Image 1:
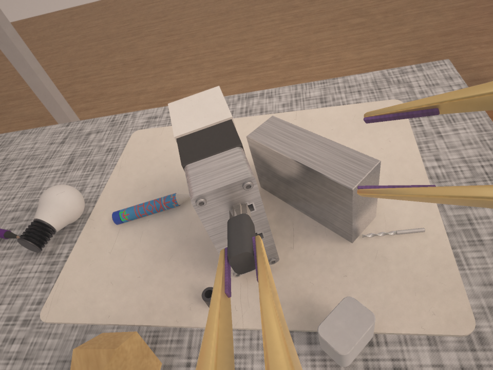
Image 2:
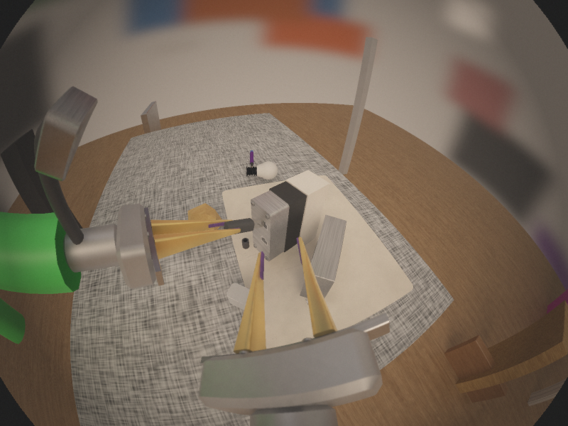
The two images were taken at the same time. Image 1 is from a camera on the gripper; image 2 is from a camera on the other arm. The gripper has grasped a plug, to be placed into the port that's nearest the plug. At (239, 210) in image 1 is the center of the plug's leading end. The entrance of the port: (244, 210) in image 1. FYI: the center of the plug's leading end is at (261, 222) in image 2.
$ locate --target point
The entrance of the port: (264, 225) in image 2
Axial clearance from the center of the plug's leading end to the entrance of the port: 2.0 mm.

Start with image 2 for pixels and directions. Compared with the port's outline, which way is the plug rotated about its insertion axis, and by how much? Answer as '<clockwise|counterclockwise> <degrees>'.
counterclockwise 8
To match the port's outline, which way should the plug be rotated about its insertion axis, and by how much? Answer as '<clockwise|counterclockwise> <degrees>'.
clockwise 8
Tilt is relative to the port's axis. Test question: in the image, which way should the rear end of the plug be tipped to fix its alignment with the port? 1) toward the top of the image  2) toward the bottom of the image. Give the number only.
2
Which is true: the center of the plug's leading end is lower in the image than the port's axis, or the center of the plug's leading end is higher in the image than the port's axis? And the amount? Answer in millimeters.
Higher, 4.5 mm
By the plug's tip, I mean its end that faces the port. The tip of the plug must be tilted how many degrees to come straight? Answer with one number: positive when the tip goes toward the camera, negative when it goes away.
+10°
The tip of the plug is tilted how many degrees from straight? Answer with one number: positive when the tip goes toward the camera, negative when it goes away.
-10°
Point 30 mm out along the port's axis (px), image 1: (257, 247)
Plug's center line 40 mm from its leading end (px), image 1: (242, 251)
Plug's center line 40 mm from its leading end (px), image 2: (233, 227)
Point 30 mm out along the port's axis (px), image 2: (244, 236)
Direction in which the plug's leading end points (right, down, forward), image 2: [0.77, -0.11, 0.63]
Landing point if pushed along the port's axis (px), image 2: (262, 221)
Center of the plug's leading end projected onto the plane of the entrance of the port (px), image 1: (239, 208)
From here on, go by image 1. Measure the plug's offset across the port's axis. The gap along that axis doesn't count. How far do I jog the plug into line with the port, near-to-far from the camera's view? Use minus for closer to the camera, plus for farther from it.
+3.4 mm
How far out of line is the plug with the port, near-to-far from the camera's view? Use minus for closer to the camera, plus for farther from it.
-3.4 mm
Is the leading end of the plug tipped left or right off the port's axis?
Right
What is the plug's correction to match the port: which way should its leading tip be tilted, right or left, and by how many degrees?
Left, 8 degrees
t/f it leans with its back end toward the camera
true
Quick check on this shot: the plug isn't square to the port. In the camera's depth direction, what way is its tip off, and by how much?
Away from the camera, 17°
